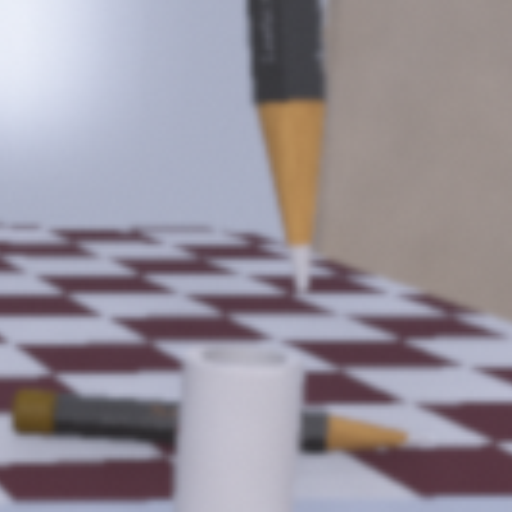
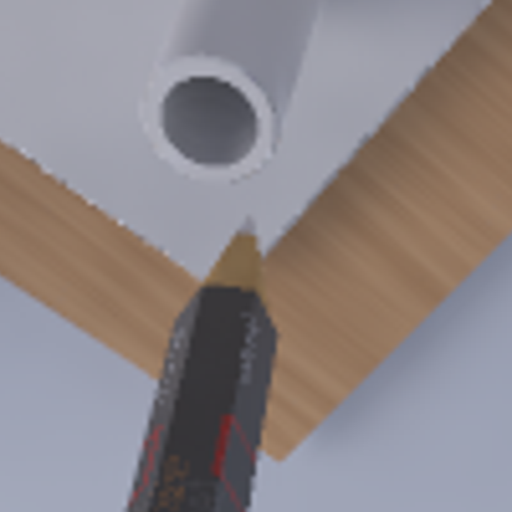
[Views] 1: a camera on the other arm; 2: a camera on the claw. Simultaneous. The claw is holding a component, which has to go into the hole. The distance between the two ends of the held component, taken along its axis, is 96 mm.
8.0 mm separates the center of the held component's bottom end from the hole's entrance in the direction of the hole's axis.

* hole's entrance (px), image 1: (244, 356)
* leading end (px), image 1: (302, 292)
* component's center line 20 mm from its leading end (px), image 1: (292, 138)
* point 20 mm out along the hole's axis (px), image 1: (255, 201)
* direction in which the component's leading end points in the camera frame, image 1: [0.06, 1.00, 0.08]
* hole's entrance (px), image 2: (209, 122)
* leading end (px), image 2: (249, 220)
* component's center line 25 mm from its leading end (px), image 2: (226, 330)
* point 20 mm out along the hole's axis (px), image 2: (172, 223)
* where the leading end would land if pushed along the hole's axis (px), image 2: (262, 181)
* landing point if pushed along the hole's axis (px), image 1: (297, 352)
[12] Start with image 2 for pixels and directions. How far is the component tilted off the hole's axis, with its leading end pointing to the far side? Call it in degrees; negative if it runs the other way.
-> 9
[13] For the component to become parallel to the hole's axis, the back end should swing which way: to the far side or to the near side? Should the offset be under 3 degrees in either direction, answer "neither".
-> far side
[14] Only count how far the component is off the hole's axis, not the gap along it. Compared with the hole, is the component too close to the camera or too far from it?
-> Too far
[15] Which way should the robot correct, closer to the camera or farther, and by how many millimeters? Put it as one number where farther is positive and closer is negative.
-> -4.5 mm
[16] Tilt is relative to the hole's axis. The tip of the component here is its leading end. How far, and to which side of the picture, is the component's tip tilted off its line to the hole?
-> 2° to the left
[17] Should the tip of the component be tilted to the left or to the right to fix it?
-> The tip should be tilted to the right.
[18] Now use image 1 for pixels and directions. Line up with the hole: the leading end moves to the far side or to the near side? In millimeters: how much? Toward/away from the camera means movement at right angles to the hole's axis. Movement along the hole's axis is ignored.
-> near side, 5.6 mm
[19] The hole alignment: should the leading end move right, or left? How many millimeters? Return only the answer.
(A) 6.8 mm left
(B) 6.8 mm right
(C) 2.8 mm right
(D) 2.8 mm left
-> A
